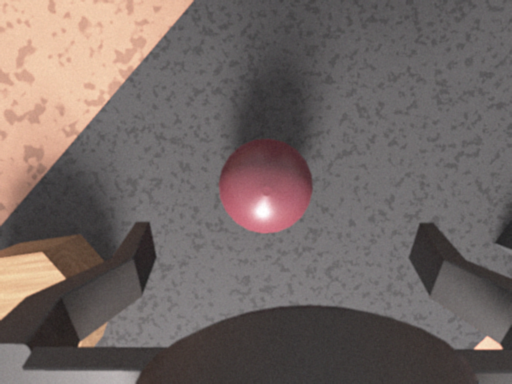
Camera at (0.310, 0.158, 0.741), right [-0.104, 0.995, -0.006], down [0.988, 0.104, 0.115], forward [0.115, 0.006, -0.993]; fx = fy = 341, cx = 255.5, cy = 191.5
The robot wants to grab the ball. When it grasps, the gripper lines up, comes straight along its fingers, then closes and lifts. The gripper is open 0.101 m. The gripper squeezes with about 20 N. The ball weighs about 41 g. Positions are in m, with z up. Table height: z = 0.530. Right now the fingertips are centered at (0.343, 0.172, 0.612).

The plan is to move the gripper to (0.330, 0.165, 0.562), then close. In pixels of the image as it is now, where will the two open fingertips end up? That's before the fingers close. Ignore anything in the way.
(169, 191) and (361, 191)

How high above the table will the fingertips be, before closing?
0.032 m

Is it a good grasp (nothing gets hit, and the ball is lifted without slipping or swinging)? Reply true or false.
true

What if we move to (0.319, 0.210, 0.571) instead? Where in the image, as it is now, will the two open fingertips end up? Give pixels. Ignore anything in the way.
(256, 180) and (459, 180)

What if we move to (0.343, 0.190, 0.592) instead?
(206, 232) and (432, 233)

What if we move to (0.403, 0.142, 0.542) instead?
(132, 301) and (298, 302)

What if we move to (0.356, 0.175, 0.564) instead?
(185, 241) and (375, 242)

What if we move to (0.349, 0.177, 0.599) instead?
(173, 247) and (408, 248)

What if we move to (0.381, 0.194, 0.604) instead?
(205, 327) and (444, 328)

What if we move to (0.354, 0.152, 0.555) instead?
(148, 228) and (329, 229)
